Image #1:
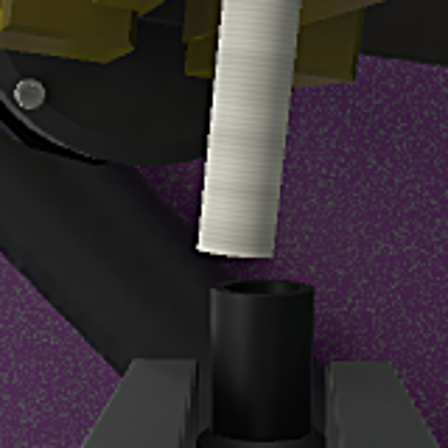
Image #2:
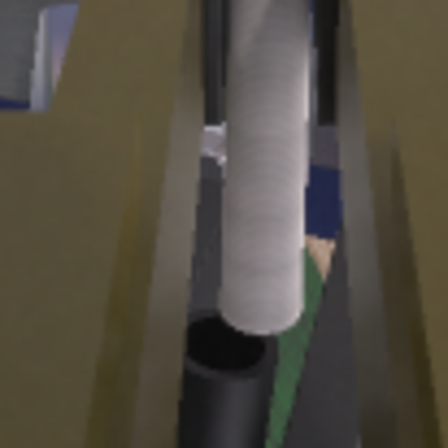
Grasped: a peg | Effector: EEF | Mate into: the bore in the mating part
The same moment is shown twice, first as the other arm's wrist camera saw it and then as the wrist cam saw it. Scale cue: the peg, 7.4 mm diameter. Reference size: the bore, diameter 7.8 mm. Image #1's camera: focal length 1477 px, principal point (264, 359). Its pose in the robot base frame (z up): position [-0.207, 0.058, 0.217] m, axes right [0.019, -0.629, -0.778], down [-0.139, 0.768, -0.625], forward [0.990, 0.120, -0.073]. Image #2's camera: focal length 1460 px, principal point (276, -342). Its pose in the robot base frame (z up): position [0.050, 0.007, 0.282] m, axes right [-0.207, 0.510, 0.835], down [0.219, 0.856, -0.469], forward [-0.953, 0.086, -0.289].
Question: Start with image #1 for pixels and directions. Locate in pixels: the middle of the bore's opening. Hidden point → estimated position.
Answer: (263, 287)
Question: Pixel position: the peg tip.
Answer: (235, 252)
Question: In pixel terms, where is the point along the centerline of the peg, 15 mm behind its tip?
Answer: (251, 97)
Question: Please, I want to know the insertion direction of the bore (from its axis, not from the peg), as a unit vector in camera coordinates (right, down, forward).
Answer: [-0.01, 0.98, 0.21]
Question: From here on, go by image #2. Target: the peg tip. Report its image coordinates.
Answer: (260, 307)
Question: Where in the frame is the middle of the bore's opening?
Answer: (223, 343)
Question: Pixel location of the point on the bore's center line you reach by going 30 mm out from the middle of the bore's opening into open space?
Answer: (265, 37)
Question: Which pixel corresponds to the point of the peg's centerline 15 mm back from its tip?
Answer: (264, 157)
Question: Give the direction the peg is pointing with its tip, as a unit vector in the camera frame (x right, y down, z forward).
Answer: [-0.03, 0.98, 0.20]
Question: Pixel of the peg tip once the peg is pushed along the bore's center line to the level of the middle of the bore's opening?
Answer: (255, 342)
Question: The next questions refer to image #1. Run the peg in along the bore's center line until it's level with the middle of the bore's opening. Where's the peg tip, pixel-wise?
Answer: (235, 288)
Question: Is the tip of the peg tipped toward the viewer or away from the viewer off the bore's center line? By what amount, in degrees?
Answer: 2° toward
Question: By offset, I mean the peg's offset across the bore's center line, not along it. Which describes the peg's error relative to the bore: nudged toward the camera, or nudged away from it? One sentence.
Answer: It's nudged toward the camera.
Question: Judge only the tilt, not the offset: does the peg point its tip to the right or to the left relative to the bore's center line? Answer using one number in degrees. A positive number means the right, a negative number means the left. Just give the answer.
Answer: -6
